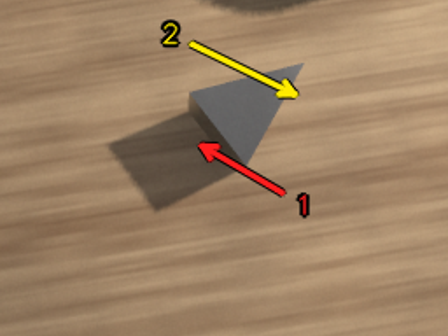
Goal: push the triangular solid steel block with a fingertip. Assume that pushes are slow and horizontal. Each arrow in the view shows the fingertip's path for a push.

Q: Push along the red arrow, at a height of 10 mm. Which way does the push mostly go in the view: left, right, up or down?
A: left

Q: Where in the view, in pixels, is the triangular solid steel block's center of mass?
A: (241, 115)

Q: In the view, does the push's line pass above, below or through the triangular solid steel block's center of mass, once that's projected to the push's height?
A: Below it

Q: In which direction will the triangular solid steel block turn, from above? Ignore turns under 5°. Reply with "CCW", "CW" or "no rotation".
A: CW
